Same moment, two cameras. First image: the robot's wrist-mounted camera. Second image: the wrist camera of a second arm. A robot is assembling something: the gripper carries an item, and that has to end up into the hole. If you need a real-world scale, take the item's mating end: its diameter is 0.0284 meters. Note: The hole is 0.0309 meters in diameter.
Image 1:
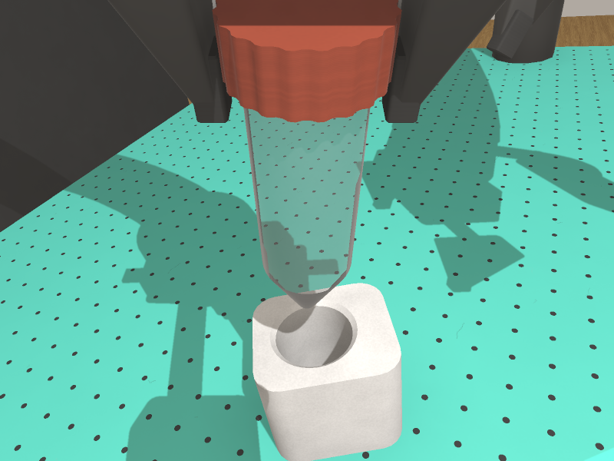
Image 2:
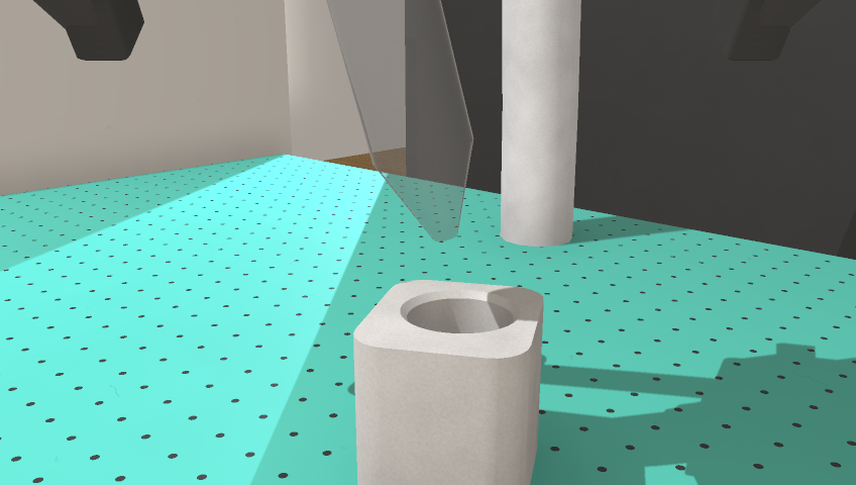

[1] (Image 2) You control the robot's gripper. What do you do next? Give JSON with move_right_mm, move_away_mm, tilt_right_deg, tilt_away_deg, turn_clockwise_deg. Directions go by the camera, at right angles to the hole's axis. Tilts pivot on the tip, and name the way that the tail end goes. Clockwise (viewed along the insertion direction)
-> {"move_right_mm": 4.4, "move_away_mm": -1.0, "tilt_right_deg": 14, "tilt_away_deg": 3, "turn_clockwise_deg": 0}
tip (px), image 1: (306, 299)
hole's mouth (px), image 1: (313, 330)
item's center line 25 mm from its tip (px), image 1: (306, 257)
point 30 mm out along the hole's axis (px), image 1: (303, 274)
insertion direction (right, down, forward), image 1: [0.13, 0.80, 0.59]
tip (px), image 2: (445, 236)
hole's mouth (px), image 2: (460, 310)
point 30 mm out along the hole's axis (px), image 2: (461, 209)
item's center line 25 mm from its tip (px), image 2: (423, 152)
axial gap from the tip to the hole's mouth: 22 mm
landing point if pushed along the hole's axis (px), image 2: (445, 308)
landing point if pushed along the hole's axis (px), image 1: (314, 339)
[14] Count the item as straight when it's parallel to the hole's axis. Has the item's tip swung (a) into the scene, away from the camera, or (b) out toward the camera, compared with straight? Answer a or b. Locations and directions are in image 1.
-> a
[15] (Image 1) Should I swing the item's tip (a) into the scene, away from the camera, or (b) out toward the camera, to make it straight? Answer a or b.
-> b
